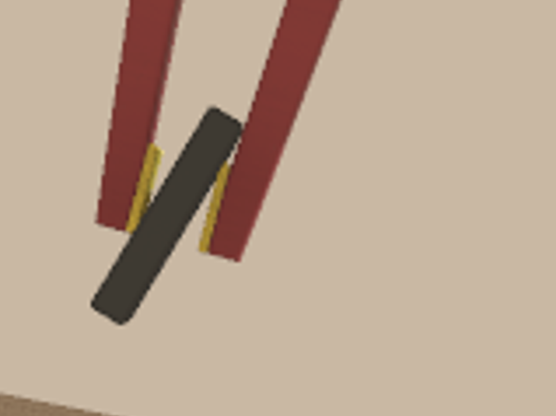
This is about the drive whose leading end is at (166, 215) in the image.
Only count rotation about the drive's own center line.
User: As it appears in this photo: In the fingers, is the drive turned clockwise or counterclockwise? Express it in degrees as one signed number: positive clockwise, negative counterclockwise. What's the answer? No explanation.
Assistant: +16
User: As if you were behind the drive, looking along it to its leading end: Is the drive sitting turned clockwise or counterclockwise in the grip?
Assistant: Counterclockwise
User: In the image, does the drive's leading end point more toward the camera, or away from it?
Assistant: Toward
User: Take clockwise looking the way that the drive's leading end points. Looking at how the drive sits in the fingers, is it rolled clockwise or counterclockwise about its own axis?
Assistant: Counterclockwise
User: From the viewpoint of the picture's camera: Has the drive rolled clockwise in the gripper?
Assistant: Yes
